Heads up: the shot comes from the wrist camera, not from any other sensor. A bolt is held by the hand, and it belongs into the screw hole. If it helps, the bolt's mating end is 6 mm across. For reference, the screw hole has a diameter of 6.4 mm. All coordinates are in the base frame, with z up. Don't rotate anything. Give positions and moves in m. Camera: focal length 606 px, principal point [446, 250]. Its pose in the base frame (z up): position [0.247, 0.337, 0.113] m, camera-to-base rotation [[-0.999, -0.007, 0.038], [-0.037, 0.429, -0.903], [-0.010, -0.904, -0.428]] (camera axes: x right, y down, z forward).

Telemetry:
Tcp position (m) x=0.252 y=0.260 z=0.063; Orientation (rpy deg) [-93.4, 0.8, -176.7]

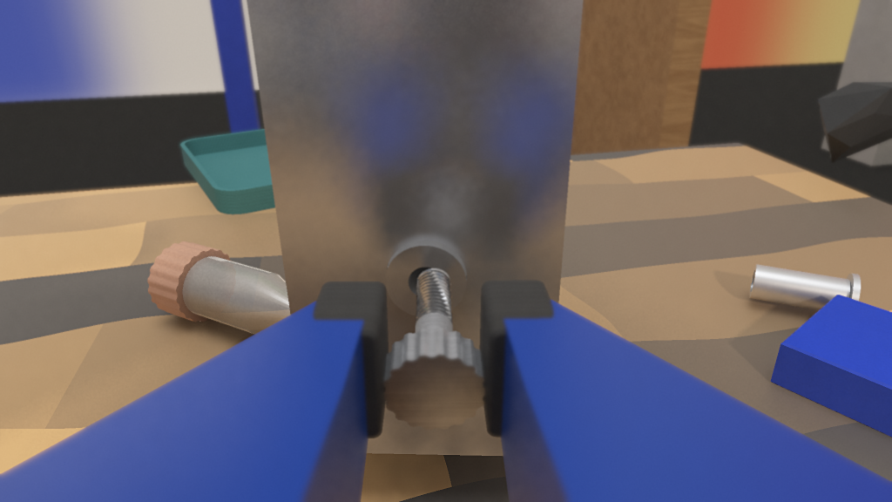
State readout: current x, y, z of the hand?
x=0.252 y=0.260 z=0.063
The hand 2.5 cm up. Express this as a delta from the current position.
x=0.000 y=0.000 z=0.025
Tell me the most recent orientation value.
[-93.4, 0.8, -176.7]
